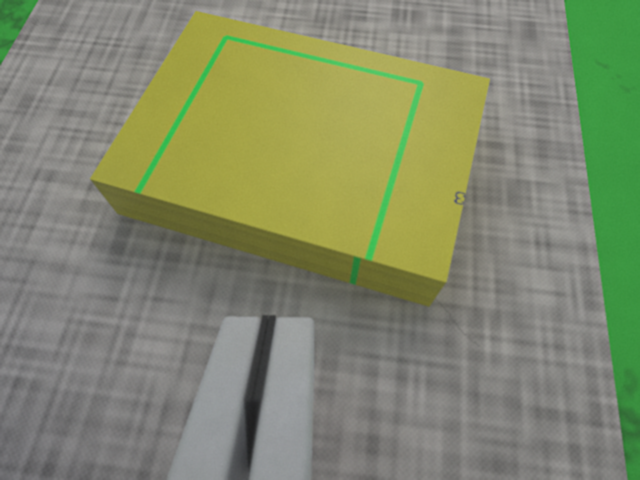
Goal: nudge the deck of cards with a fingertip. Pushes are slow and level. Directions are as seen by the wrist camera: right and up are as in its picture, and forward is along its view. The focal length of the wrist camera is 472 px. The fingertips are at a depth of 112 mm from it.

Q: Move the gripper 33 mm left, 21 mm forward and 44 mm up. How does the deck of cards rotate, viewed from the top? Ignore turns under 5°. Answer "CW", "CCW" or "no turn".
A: CW

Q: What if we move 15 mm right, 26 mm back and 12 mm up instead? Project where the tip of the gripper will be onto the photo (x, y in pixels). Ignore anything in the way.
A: (339, 314)

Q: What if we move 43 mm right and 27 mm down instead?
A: (451, 458)
